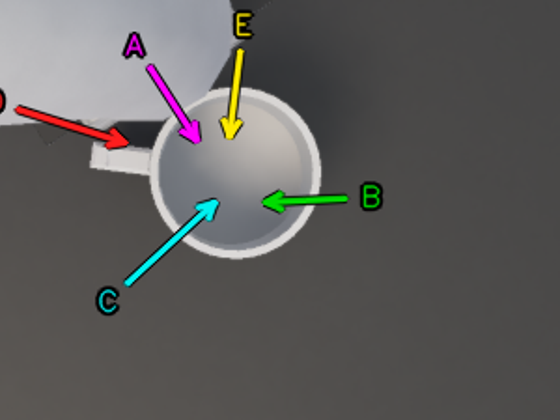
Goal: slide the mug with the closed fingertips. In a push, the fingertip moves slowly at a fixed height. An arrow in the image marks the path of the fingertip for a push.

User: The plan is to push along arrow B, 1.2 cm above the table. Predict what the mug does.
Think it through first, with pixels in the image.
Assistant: The push goes from (345, 198) to (266, 202).
In the image, it goes mostly left.
The center of mass is at (220, 171).
The push's line passes below the center of mass.
Pushing left, below the center of mass, turns it clockwise.
Answer: It slides, and turns clockwise by about 20° (seen from above).
